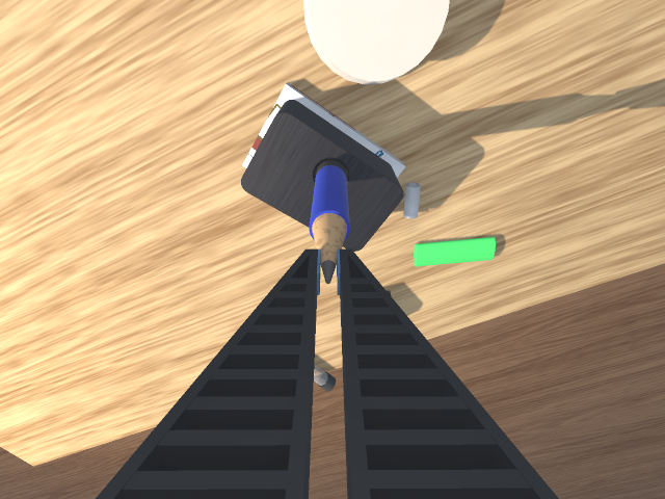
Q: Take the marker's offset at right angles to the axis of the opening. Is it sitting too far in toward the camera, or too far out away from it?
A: Too far in toward the camera
